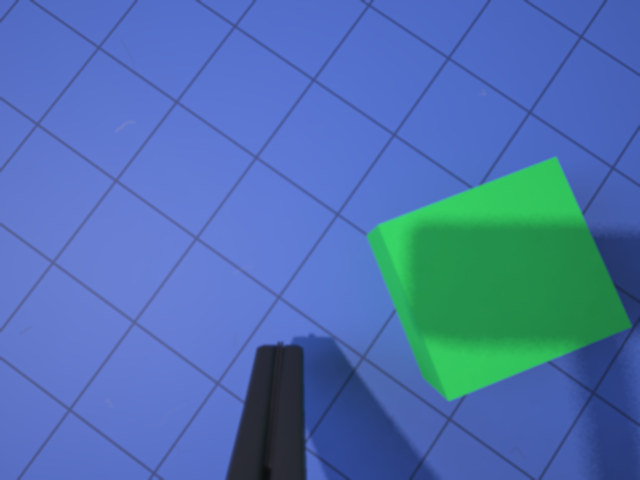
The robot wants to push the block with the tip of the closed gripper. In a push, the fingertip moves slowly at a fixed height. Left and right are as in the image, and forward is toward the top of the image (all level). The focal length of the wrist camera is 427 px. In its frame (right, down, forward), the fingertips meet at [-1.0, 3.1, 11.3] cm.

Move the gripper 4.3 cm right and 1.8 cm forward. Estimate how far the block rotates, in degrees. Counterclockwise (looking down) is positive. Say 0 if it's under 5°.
0

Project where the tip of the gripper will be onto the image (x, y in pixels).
[442, 291]

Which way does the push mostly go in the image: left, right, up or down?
right

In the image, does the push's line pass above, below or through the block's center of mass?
Through it
